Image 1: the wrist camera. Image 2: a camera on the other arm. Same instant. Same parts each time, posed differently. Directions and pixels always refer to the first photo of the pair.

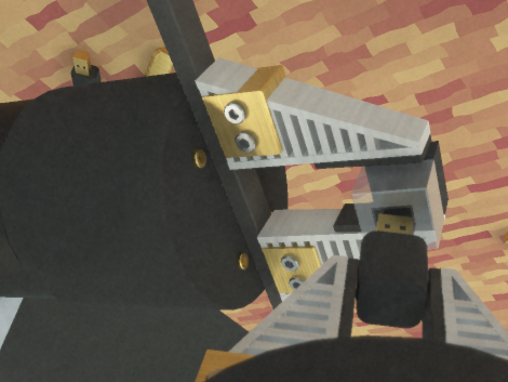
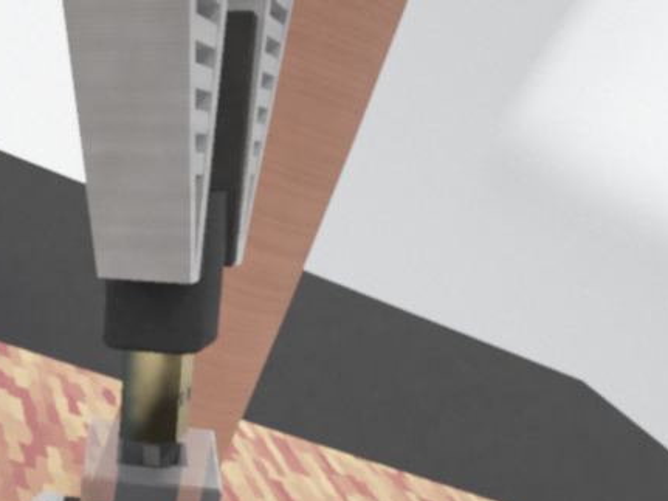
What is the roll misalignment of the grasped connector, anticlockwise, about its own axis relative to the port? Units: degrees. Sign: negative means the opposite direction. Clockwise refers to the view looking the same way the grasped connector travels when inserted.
-18

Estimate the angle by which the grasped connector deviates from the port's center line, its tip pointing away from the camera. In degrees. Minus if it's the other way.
8

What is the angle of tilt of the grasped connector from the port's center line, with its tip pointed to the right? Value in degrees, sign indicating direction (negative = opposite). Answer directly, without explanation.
-7

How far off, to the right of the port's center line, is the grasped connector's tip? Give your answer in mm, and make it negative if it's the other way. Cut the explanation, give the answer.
0

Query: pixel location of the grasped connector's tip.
[393, 228]

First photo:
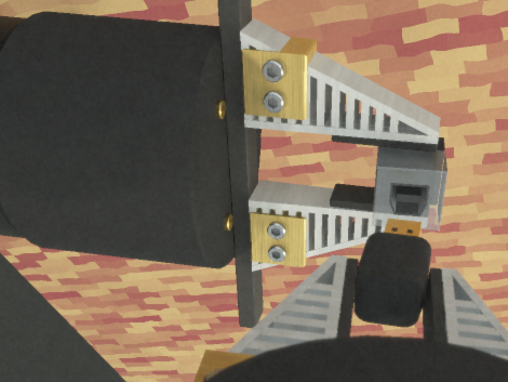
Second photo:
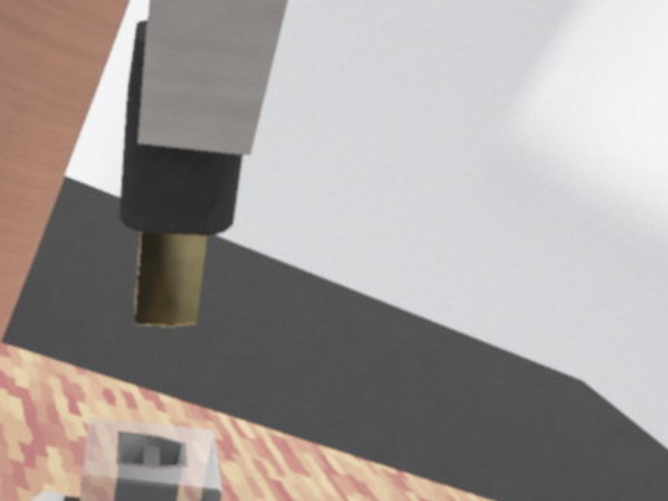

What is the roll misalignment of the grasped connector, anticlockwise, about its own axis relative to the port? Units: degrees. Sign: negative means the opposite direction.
0

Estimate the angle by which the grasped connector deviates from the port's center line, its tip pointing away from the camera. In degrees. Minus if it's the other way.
4

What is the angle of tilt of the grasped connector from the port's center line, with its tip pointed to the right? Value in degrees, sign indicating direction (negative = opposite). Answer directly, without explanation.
6

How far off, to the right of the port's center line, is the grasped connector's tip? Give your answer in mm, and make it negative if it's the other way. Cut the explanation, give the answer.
-1

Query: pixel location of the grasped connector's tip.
[403, 233]

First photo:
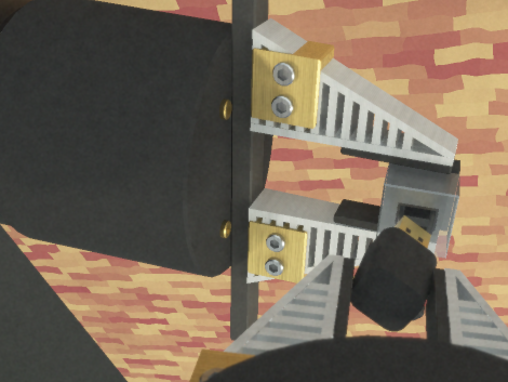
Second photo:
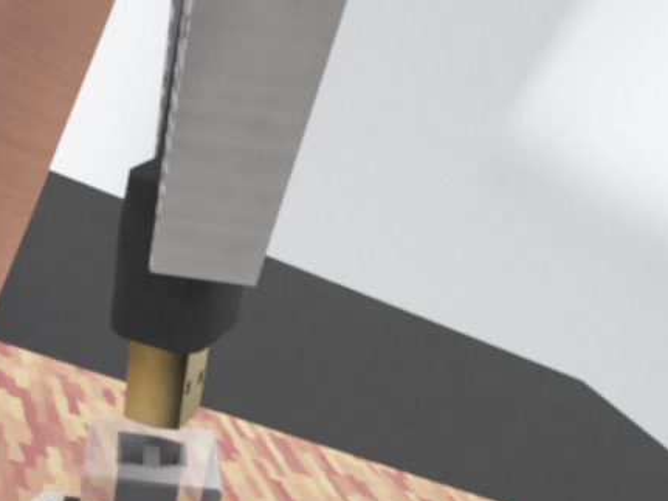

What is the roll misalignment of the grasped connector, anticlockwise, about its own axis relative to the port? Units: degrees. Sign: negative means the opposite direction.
-28

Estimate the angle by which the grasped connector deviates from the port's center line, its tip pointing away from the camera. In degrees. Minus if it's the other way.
2

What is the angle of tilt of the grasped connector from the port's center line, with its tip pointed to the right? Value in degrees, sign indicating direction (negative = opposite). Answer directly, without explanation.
5

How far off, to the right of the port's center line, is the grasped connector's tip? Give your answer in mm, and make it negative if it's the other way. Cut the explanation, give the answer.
-1

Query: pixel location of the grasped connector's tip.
[408, 235]

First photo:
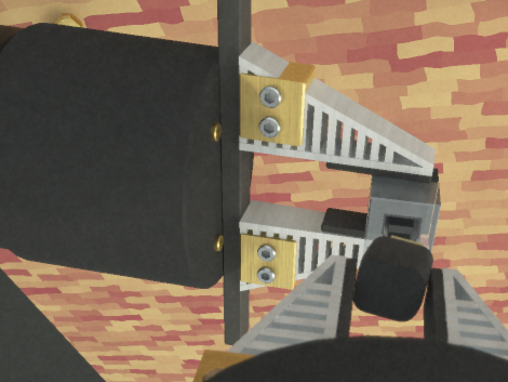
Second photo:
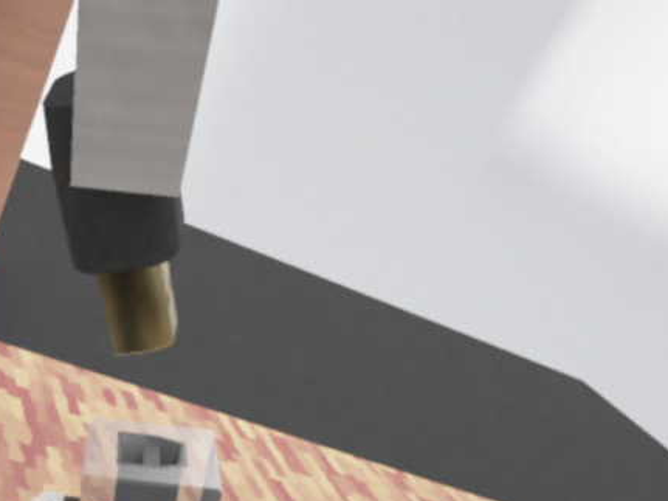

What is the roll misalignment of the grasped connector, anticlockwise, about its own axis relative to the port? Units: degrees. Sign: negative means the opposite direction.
-5

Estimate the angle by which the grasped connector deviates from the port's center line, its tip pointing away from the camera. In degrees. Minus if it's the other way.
18

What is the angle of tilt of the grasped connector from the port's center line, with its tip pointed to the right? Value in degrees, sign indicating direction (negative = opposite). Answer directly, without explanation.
6

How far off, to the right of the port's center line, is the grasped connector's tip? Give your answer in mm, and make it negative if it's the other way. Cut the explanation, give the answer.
1

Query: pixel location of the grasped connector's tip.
[404, 253]
